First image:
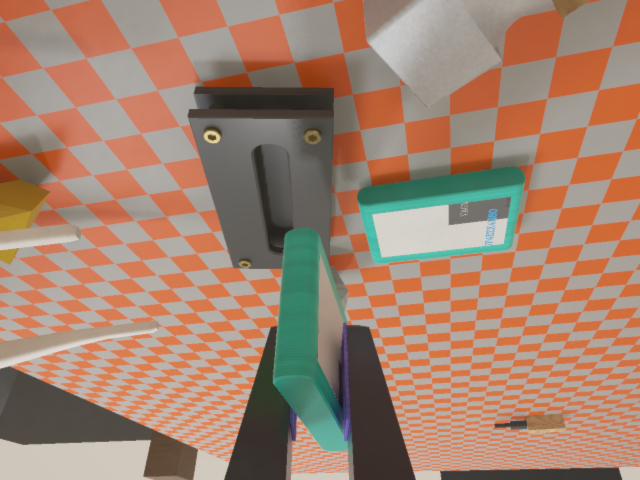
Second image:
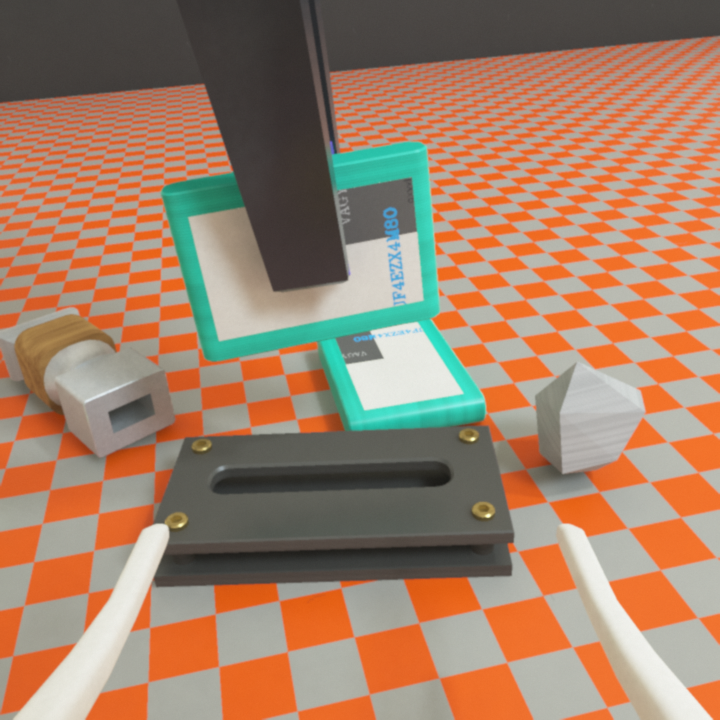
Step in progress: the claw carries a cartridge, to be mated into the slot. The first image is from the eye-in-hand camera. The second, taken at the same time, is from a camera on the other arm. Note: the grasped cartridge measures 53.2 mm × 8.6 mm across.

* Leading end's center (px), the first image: [321, 287]
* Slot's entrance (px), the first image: [276, 208]
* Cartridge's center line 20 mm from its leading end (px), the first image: [320, 352]
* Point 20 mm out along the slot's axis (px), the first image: [272, 261]
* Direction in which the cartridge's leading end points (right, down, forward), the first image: [0.02, -0.78, 0.63]
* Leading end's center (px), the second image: [323, 332]
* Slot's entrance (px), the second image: [329, 475]
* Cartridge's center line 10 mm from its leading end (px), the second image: [316, 291]
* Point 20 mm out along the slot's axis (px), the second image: [322, 400]
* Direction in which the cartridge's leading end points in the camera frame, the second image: [0.12, 0.86, 0.49]
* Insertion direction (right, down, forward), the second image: [0.05, 0.87, 0.50]
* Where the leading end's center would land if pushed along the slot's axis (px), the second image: [332, 437]
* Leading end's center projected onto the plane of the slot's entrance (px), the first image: [322, 208]

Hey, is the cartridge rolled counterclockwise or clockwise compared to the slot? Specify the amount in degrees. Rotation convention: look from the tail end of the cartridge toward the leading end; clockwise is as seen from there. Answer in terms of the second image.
11.7° counterclockwise

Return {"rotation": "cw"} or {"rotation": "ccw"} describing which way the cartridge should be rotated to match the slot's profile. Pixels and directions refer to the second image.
{"rotation": "cw"}

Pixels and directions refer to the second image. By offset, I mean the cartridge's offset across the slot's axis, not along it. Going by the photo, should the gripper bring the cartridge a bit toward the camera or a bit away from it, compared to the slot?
A bit toward the camera, 14.6 mm.

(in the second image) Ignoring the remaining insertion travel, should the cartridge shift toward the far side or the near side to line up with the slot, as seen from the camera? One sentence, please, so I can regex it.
It should shift toward the near side.

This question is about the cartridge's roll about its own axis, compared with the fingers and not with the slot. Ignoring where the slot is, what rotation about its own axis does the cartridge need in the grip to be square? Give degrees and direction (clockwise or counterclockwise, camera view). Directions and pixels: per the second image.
11.7° clockwise

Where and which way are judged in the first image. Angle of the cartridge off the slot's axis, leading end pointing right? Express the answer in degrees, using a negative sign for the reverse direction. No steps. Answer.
0.4

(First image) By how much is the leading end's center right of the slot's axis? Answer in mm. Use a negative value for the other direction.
14.6

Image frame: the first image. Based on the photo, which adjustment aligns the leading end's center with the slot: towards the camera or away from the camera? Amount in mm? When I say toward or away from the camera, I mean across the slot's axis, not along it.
1.0 mm away
